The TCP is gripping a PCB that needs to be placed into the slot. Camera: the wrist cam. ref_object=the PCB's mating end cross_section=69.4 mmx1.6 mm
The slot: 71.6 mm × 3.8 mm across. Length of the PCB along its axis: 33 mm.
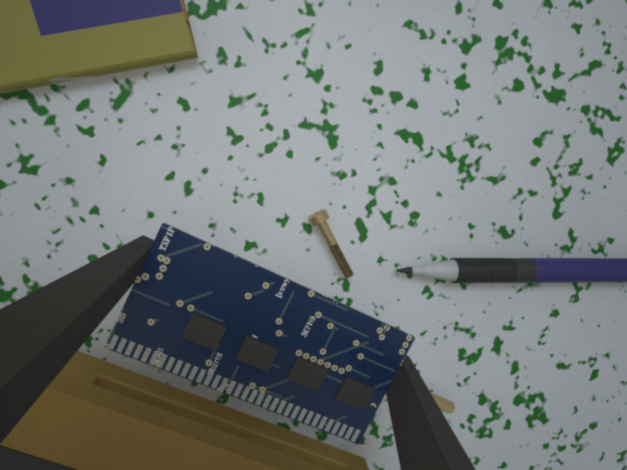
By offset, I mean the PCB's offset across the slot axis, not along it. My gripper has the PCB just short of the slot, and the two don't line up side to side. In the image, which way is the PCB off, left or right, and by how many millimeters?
Left, 1.7 mm
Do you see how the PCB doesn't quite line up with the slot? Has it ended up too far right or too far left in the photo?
It's ended up too far left.
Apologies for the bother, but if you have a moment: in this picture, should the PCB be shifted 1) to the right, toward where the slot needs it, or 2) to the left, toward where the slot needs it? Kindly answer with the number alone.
1
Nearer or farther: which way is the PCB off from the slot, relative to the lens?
Nearer
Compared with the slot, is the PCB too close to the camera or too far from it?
Too close
